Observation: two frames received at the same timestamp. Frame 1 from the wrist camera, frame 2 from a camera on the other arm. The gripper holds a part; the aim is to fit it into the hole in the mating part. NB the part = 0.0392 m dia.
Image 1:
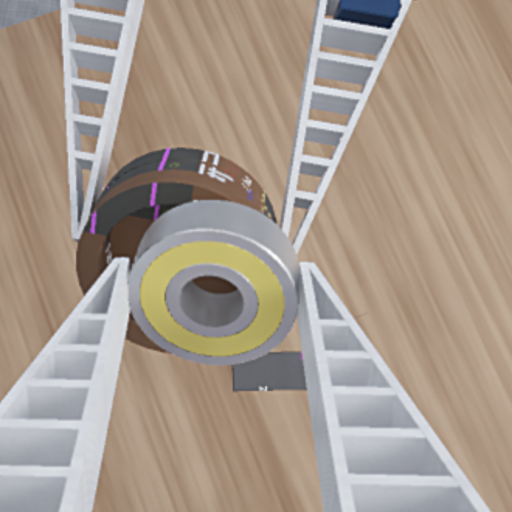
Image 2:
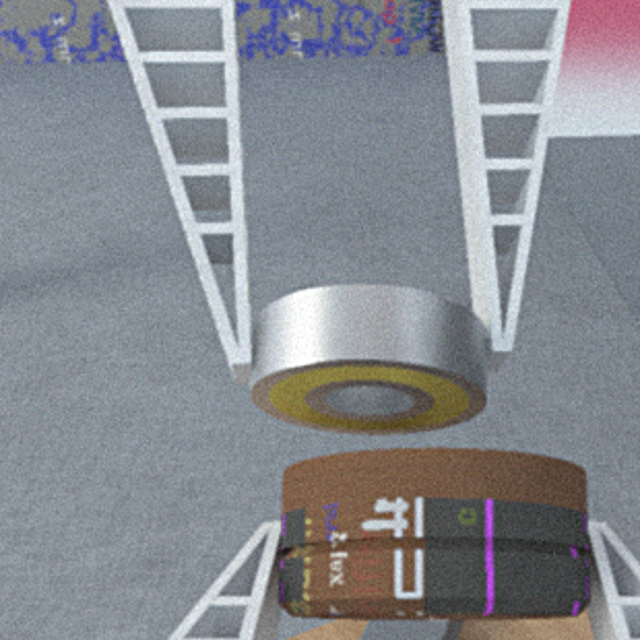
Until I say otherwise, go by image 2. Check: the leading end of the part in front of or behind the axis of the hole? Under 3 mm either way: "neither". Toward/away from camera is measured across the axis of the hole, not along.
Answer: in front

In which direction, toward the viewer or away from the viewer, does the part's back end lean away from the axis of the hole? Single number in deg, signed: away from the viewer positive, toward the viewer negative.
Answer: 5

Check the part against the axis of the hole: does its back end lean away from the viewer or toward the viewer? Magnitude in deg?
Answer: 5° away

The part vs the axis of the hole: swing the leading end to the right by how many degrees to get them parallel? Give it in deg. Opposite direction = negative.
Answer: 1
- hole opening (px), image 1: (174, 273)
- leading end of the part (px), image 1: (217, 269)
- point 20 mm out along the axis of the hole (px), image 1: (162, 318)
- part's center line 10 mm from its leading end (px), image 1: (212, 295)
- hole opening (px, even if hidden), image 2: (434, 476)
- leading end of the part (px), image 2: (369, 401)
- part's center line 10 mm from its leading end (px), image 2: (371, 345)
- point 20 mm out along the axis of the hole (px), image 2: (434, 366)
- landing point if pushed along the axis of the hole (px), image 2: (368, 466)
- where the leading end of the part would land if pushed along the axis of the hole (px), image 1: (221, 246)

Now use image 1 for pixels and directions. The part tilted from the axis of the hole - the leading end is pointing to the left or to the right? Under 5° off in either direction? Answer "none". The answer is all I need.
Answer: none
